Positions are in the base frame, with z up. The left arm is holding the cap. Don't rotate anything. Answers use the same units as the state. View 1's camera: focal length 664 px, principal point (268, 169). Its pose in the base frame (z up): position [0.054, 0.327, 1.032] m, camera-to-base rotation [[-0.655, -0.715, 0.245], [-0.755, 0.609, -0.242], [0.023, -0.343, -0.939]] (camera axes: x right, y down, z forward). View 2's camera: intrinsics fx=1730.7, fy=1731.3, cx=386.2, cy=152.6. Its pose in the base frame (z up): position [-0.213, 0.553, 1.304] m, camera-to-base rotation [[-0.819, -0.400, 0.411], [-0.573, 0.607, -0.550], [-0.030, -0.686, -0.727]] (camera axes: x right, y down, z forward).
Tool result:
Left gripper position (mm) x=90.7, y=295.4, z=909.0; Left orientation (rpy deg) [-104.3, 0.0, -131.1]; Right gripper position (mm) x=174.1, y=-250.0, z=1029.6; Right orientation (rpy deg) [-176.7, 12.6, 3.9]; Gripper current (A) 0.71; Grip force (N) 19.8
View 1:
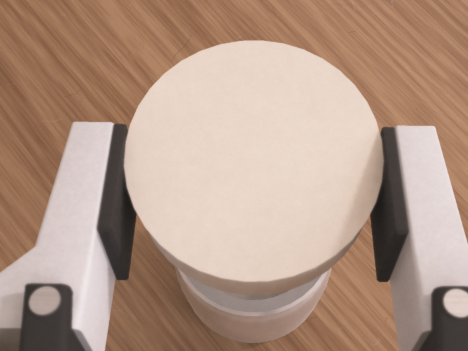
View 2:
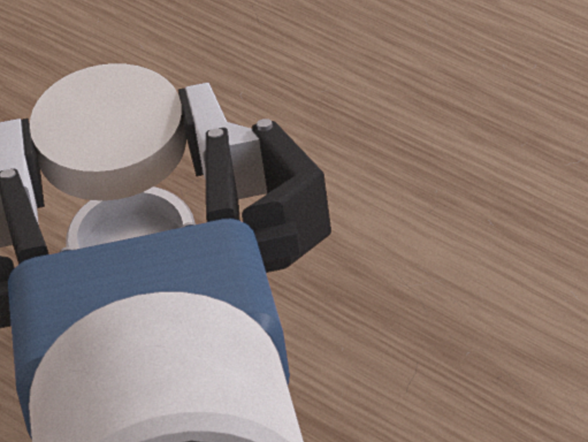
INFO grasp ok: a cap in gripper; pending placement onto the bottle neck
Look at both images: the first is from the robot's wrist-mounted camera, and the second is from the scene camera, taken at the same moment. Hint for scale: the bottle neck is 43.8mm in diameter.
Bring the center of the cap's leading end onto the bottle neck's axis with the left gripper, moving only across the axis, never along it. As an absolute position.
x=90.6, y=295.5, z=909.0

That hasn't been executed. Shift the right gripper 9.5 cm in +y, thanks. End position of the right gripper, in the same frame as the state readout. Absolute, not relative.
x=174.1, y=-155.0, z=1029.6
